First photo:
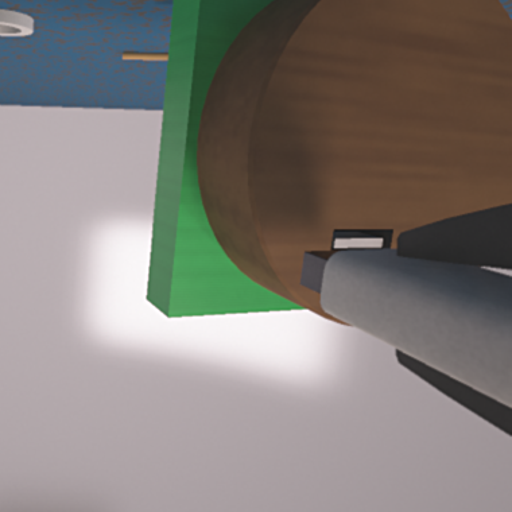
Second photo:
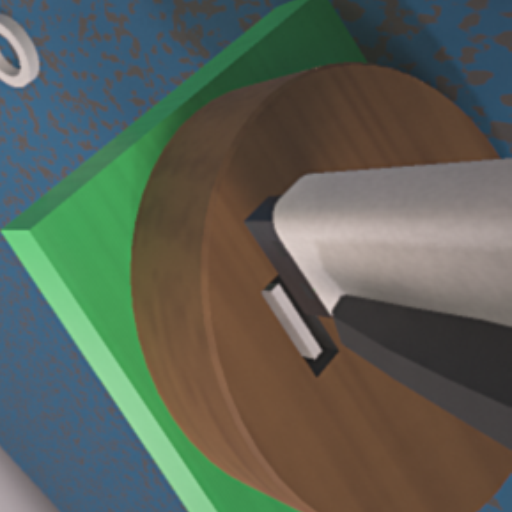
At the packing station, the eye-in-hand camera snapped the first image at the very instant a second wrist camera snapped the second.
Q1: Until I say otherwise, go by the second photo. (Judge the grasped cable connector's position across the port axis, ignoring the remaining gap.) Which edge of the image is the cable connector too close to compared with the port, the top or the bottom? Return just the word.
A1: top

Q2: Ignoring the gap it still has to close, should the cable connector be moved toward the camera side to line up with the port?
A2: No
